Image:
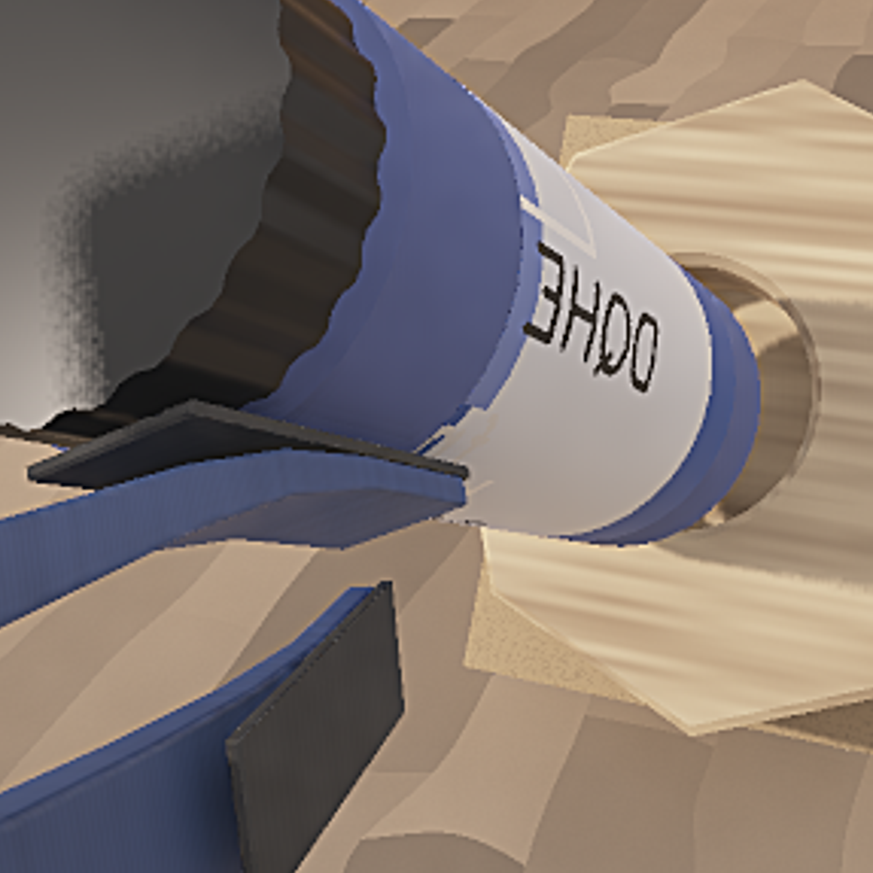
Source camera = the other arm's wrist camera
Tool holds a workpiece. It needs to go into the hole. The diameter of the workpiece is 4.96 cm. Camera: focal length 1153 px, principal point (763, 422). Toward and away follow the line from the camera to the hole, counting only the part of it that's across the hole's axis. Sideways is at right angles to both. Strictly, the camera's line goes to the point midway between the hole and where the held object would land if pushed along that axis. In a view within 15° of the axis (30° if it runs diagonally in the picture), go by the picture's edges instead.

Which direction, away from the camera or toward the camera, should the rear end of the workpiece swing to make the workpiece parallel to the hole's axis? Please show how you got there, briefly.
If it were straight, the workpiece would be seen about 22° from end-on
It's seen about 25° from end-on
Its rear end leans 25 - 22 = 3° away from the camera, so its leading end points toward the camera
Answer: Toward
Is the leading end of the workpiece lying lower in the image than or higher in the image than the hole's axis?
Lower
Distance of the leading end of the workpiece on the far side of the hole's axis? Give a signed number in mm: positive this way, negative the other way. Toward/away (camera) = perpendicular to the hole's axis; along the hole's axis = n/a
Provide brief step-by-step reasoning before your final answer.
Leading end at (630, 407), hole at (677, 394)
Gap along the axis ≈ 12.7 mm
Pushed straight in, it lands at (654, 417)
Its miss has a component of 12.1 px away from the camera
Scale that way ≈ 5.01 px/mm
Offset = 12.1 / 5.01 = 2.4 mm
Answer: 2.4
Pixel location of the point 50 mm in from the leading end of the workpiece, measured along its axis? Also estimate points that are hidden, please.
(484, 341)
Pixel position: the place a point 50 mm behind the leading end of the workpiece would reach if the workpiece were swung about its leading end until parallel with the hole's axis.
(499, 352)
